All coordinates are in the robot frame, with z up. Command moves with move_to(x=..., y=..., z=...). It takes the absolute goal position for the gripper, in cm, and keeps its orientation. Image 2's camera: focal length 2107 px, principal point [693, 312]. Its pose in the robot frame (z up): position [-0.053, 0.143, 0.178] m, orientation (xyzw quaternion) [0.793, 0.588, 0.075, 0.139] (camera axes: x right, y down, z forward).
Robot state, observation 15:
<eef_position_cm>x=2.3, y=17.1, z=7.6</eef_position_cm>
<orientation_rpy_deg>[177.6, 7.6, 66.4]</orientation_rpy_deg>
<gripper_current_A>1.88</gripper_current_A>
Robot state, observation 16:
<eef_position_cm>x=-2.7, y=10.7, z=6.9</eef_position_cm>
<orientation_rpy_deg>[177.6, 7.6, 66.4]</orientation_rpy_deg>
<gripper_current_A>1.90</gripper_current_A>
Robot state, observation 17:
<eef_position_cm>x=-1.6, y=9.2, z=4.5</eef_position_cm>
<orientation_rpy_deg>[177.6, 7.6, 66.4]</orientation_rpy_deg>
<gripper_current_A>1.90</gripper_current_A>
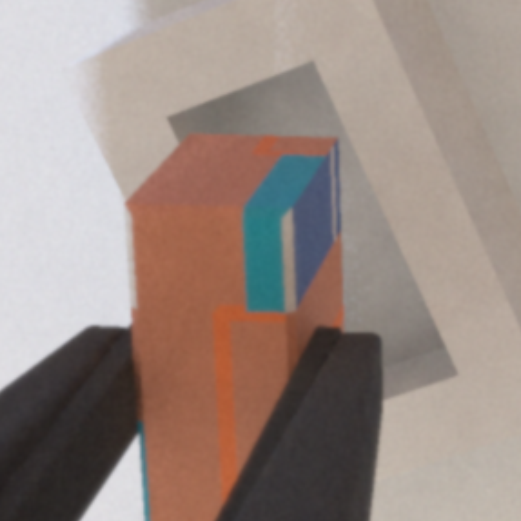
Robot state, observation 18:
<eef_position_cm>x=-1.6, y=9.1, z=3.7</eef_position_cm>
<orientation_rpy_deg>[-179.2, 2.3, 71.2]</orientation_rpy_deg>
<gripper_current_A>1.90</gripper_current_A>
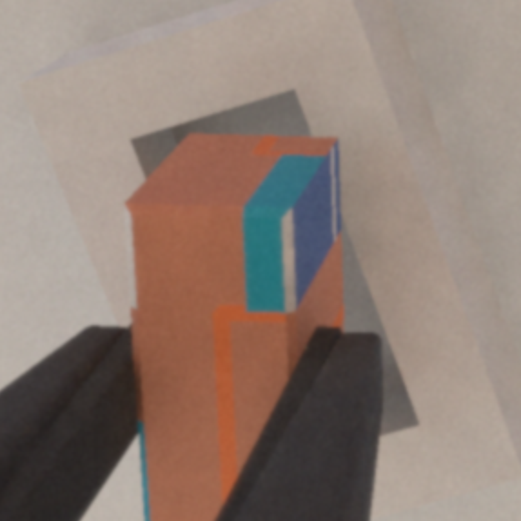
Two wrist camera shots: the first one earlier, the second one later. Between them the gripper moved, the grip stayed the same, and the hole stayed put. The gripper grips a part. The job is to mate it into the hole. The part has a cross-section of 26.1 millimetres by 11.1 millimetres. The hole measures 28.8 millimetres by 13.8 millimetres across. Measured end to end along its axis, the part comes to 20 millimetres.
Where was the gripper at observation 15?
x=2.3, y=17.1, z=7.6

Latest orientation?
[-179.2, 2.3, 71.2]
